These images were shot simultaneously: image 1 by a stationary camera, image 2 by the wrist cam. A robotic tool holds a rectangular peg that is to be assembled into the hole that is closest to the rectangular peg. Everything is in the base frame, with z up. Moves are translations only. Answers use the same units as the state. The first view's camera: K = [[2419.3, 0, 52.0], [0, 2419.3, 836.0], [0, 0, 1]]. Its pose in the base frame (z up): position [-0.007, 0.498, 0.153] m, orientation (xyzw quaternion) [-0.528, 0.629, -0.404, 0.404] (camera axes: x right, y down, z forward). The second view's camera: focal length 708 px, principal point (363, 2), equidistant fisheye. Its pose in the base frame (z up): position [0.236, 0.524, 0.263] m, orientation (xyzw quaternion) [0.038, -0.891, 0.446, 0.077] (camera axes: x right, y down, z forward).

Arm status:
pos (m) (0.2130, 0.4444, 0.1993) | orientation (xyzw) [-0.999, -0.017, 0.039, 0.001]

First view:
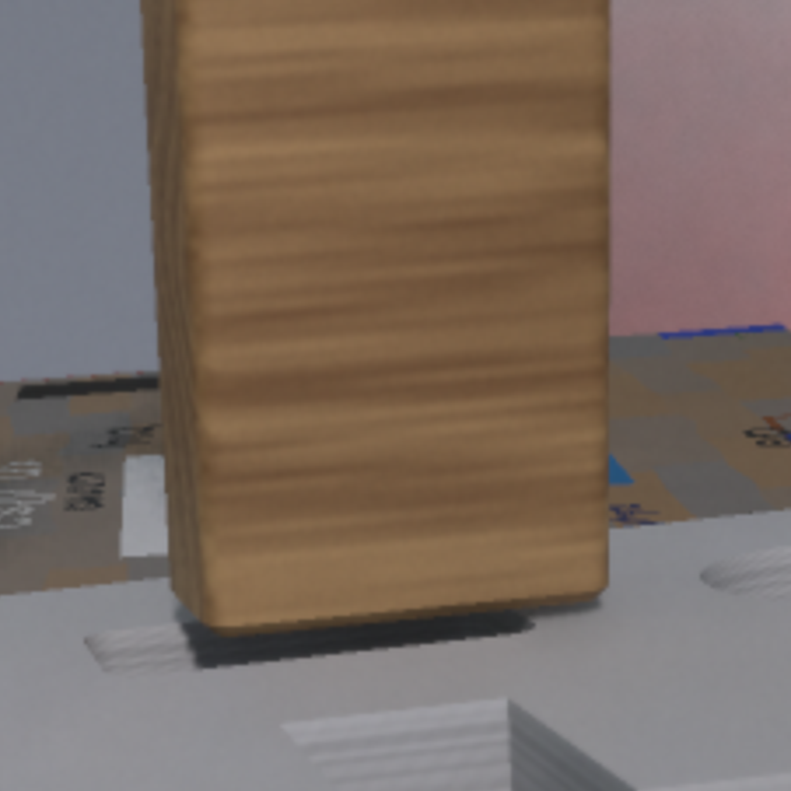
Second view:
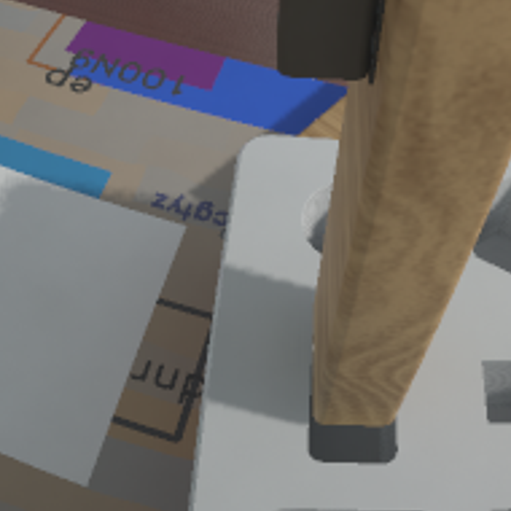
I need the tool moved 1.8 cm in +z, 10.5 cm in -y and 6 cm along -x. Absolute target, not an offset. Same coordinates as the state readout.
(0.1530, 0.3394, 0.2173)
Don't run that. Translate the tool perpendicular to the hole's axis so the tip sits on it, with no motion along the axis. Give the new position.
(0.2124, 0.4524, 0.1993)
